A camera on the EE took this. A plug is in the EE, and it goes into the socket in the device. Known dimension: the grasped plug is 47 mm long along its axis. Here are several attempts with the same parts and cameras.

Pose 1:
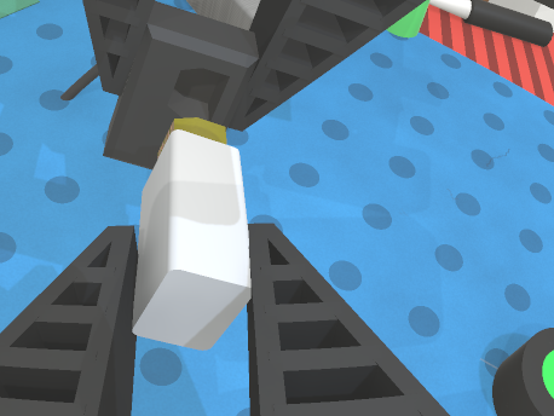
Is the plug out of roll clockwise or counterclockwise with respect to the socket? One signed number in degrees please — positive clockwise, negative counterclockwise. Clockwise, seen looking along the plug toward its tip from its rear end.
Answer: 4

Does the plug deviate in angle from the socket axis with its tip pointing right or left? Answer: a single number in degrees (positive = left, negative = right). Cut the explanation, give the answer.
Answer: 1

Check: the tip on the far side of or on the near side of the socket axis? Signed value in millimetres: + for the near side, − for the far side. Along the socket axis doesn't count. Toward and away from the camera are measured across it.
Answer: -4.5
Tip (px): (189, 142)
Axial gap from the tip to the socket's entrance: 13.2 mm

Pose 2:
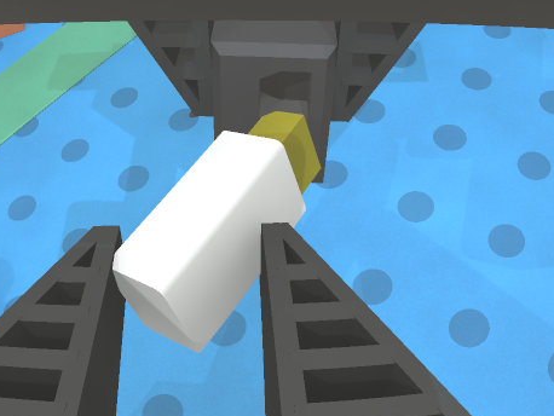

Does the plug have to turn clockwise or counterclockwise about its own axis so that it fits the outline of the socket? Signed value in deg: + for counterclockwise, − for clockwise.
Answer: -18

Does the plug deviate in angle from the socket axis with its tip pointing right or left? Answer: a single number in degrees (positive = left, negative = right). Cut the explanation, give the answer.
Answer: -29

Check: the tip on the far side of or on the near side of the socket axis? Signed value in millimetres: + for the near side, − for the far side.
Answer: -1.6
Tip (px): (291, 137)
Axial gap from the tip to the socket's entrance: 11.6 mm

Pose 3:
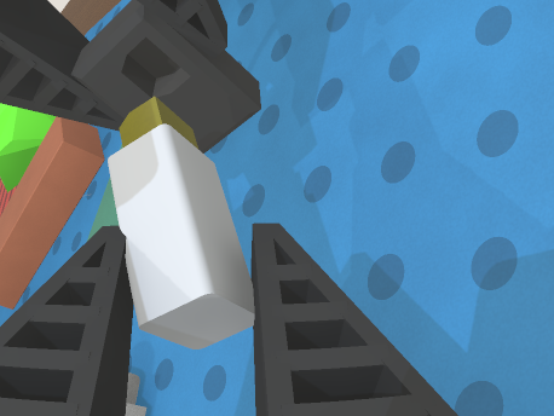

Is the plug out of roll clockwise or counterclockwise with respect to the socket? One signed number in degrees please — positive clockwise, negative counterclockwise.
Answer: 11

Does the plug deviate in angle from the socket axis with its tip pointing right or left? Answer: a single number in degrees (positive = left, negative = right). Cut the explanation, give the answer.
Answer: 18

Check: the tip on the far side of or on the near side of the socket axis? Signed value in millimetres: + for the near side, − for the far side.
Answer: -2.0
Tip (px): (153, 125)
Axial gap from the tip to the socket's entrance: 19.5 mm

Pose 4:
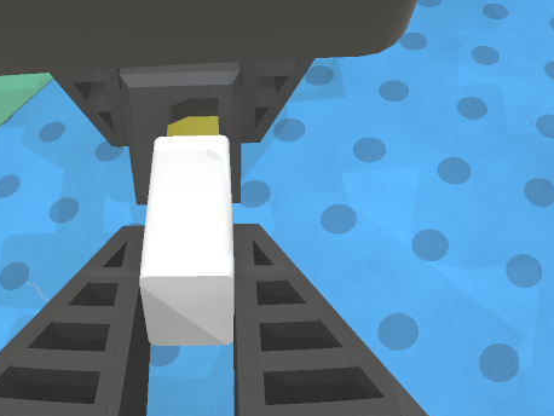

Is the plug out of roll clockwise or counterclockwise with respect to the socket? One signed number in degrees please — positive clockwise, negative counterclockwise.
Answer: 0

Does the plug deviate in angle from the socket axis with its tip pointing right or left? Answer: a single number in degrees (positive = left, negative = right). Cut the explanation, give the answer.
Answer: 0

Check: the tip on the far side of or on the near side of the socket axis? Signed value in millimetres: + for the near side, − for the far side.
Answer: 0.0
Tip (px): (194, 142)
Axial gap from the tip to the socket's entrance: 6.7 mm

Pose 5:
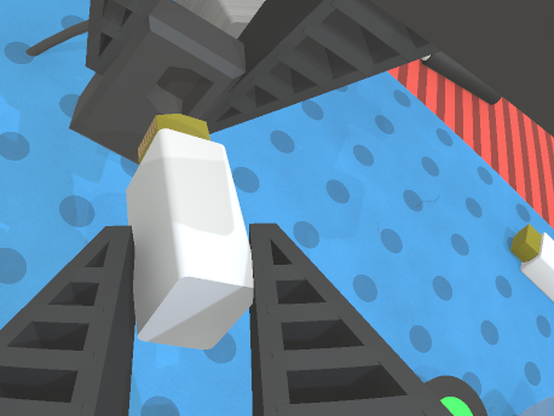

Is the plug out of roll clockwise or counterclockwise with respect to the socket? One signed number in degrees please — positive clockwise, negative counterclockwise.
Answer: -8

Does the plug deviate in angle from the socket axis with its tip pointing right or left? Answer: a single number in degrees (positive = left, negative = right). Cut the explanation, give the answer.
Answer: 10

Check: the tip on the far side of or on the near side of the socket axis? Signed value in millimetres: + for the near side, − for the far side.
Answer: -1.7
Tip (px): (169, 138)
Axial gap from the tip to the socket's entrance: 15.8 mm

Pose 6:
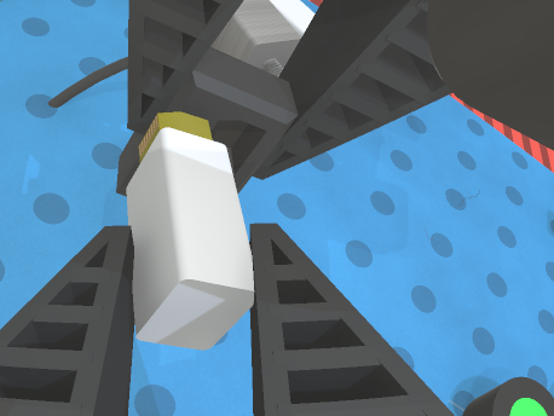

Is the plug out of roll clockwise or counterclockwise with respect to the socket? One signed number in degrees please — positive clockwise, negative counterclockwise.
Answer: -1

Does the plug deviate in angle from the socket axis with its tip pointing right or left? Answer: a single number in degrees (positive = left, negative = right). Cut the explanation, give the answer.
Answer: 5

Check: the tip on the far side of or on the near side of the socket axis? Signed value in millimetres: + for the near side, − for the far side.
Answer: 5.0
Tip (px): (170, 136)
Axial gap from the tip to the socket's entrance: 1.5 mm

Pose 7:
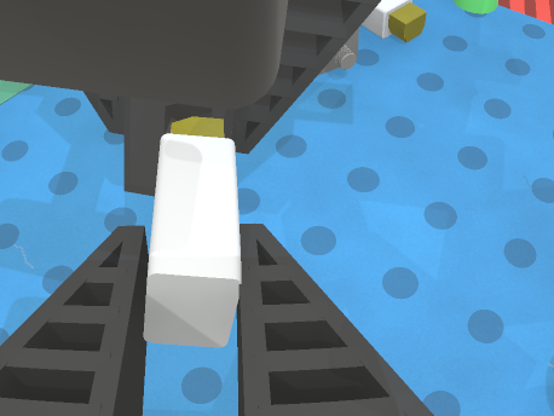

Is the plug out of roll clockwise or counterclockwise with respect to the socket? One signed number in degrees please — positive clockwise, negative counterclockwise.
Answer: 1

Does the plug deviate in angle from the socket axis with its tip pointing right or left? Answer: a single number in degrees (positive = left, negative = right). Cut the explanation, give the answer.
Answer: 8

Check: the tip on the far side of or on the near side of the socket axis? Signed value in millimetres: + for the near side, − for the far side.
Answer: 5.5
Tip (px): (194, 142)
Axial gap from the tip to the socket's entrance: 12.1 mm

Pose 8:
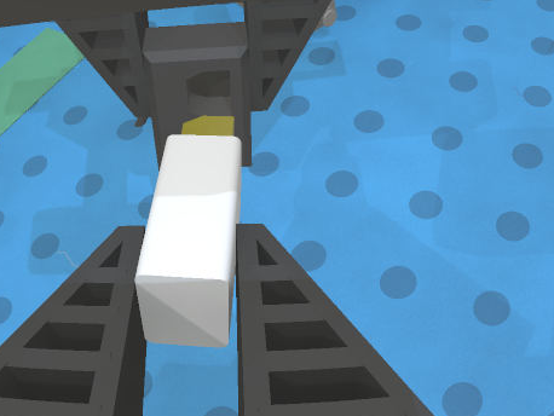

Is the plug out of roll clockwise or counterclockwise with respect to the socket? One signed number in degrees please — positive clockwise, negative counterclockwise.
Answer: 2

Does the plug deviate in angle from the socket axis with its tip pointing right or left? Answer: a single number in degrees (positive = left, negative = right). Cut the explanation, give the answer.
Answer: -5

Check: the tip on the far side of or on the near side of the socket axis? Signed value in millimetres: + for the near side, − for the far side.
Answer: 5.6
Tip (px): (209, 141)
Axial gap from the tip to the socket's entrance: 27.4 mm
